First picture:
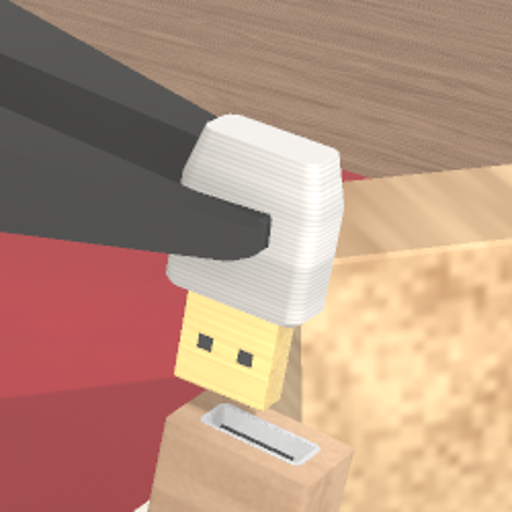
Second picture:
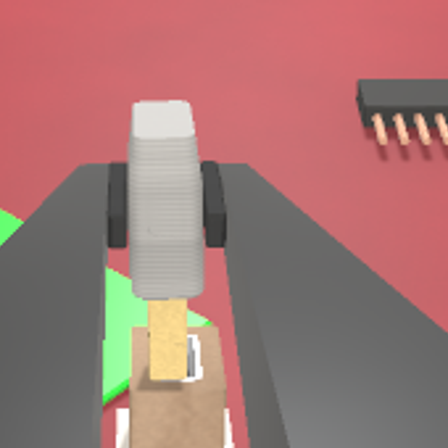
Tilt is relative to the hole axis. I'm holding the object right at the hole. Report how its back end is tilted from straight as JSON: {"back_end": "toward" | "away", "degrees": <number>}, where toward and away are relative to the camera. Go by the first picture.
{"back_end": "away", "degrees": 2}
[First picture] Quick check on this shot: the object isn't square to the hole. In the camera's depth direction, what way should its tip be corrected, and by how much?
Away from the camera, 2°
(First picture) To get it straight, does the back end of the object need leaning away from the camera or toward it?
Toward the camera
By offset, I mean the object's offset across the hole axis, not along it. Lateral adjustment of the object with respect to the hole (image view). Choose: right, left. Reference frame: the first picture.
Right
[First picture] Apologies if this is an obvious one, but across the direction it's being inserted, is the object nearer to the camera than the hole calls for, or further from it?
further
